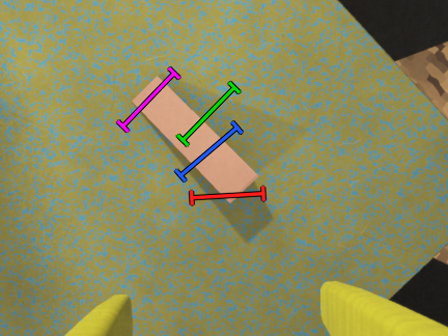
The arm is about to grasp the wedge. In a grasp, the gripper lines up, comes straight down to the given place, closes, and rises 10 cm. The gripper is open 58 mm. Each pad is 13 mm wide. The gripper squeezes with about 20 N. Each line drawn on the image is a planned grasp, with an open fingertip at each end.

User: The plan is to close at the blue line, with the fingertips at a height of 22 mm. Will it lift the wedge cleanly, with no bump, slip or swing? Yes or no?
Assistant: Yes
